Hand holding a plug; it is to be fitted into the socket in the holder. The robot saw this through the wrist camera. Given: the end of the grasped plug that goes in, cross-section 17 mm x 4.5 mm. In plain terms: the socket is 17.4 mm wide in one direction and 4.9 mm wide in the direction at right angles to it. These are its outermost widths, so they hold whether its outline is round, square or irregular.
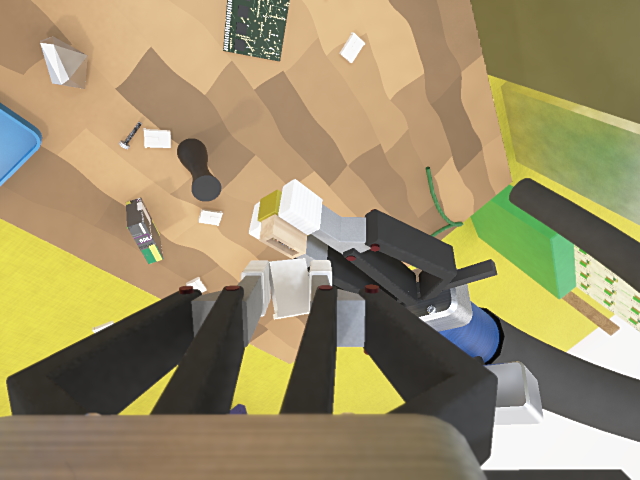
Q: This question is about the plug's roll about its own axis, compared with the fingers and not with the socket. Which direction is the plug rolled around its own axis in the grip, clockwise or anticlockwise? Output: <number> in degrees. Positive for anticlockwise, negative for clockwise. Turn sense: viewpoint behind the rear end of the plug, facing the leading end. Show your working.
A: Across its leading end, its midline runs from [267, 262] to [303, 259]
Square in the fingers, that would run from [267, 264] to [304, 257]
So it's rolled about 25° clockwise
=> -25

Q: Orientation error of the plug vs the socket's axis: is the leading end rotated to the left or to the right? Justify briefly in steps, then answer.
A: Leading end at [285, 260]
20 mm back along its center line: [294, 305]
If it were straight, that would be at [282, 302]
The difference has a component of 12.5 px to the right
At about 2.35 px/mm, that's 12.5 / 2.35 = 5.3 mm
Its rear end leans asin(5.3 / 20) = 15° that way, so its leading end points to the left
=> Left

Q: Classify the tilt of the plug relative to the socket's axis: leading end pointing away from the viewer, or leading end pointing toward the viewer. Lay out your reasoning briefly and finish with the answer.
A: If it were straight, the plug would be seen about 62° from end-on
It's seen about 77° from end-on
Its rear end leans 77 - 62 = 15° away from the viewer, so its leading end points toward the viewer
=> Toward

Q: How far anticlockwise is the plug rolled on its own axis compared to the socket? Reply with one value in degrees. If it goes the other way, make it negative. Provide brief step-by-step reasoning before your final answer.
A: Across its leading end, its midline runs from [267, 262] to [303, 259]
Matched to the socket, that would run from [272, 260] to [298, 261]
So it's rolled about 25° anticlockwise
=> 25

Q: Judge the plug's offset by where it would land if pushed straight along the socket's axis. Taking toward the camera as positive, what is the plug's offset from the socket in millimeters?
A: 2.9 mm

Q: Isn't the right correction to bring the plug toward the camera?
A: No

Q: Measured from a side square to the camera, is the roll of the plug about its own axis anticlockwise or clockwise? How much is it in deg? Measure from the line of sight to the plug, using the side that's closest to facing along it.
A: Clockwise, 22 degrees

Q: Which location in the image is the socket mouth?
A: [283, 247]

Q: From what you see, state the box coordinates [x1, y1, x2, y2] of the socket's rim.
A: [265, 237, 299, 255]

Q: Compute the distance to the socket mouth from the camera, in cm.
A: 17.2 cm

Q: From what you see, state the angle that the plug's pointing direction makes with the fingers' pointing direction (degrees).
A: 65 degrees

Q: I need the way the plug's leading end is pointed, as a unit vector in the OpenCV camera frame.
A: [-0.20, -0.95, 0.26]

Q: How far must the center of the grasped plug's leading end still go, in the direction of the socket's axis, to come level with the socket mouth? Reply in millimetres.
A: 8.7 mm

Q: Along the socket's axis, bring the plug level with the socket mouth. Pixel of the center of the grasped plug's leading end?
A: [287, 244]
